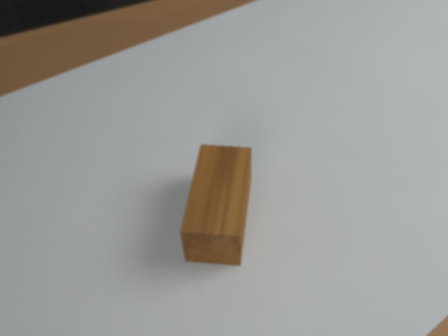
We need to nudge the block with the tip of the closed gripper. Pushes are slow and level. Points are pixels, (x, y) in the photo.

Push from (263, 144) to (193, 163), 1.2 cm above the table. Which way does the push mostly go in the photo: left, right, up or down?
left

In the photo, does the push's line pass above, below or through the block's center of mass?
Above it

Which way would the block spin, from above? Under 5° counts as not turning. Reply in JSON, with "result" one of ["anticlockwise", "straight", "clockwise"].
{"result": "anticlockwise"}
